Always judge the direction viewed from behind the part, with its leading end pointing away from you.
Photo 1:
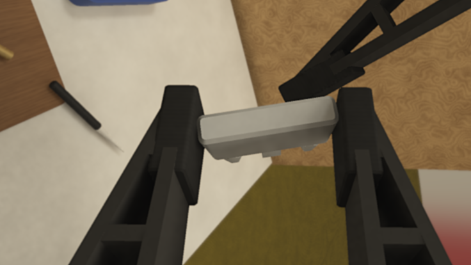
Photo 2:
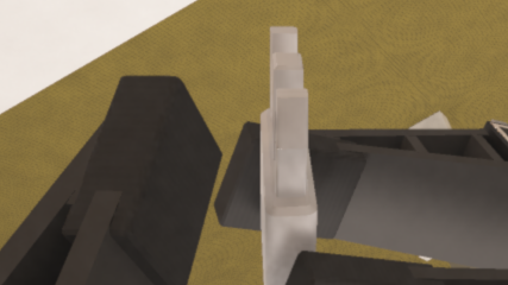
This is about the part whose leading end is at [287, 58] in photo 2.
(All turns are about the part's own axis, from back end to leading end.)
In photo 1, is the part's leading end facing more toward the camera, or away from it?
Away
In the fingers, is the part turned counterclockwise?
Yes
